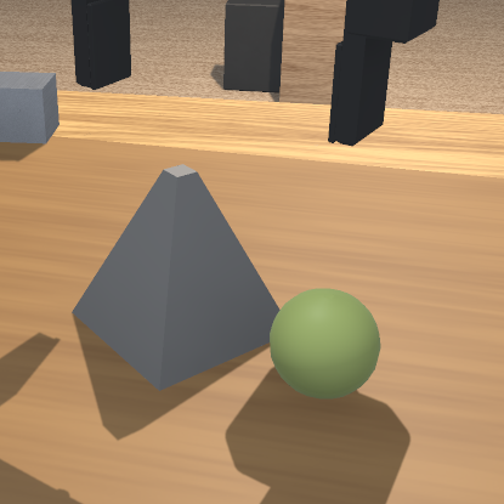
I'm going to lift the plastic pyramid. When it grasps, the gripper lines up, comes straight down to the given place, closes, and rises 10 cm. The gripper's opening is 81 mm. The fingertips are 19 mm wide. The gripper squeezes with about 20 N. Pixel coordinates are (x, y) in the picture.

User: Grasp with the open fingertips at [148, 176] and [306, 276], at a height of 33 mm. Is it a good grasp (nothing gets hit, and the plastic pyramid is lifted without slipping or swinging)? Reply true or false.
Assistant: true
